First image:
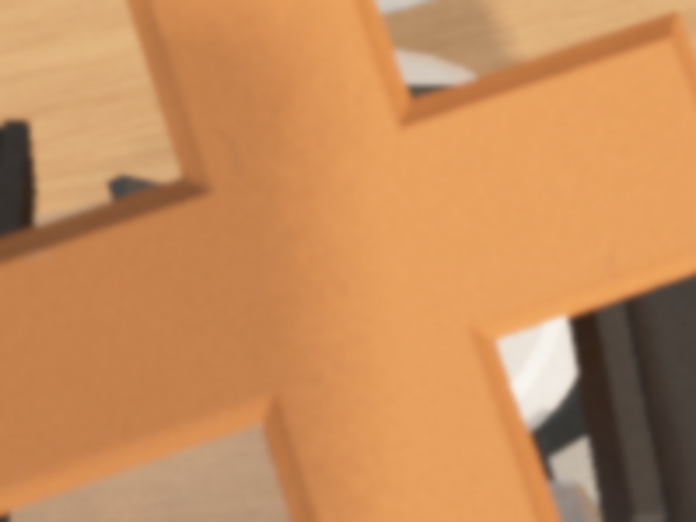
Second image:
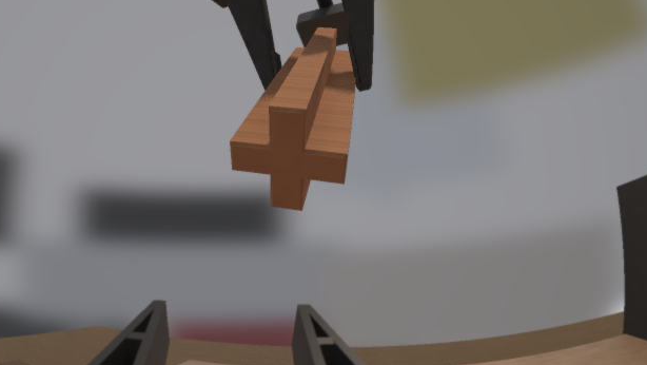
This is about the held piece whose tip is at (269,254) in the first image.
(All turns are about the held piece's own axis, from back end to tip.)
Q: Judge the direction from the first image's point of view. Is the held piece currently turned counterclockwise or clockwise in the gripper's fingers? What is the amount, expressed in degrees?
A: 18° counterclockwise
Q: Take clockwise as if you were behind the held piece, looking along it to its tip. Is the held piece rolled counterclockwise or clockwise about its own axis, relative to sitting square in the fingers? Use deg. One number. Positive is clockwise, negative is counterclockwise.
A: -18
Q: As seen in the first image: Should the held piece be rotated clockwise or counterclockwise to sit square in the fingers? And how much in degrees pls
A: 18° clockwise
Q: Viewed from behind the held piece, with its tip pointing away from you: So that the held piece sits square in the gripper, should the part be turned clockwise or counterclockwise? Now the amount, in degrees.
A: 18° clockwise
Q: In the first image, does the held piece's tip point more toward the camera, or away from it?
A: Away
